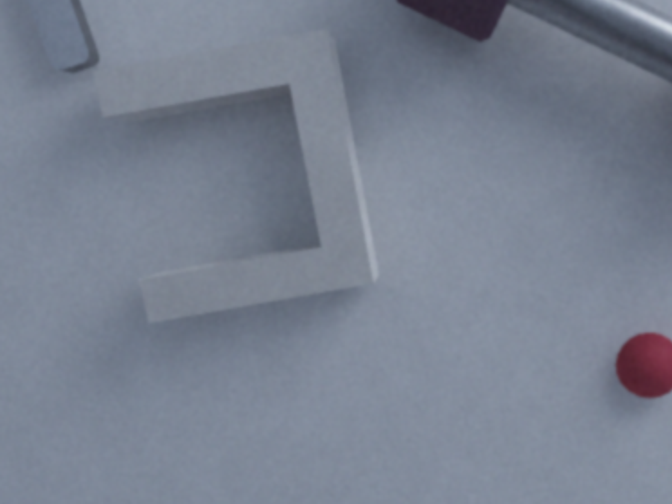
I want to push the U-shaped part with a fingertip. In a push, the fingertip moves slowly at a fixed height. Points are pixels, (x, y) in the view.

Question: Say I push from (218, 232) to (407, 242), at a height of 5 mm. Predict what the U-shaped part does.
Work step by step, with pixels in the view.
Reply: In the view, it goes mostly right.
The center of mass is at (267, 174). Projected to the push's height, it's at (271, 175).
The push's line passes below the center of mass.
Pushing right, below the center of mass, turns it counterclockwise.
Answer: It slides, and turns counterclockwise by about 20° (seen from above).
